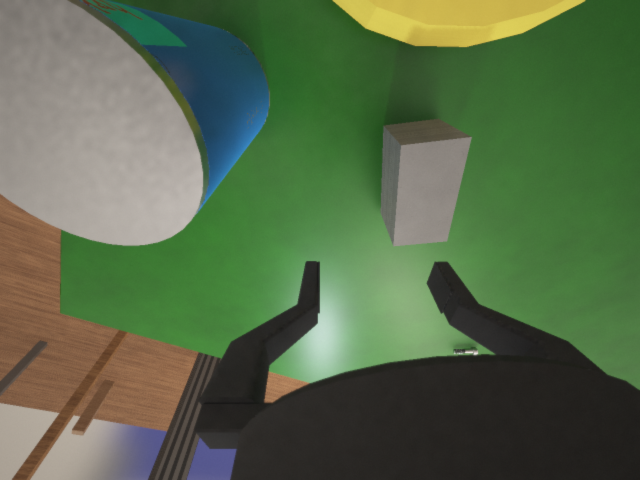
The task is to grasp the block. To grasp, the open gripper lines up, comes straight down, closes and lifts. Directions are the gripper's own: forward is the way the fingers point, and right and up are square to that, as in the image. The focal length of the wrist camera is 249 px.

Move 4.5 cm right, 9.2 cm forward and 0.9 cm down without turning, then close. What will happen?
It's held firmly, and lifts cleanly.
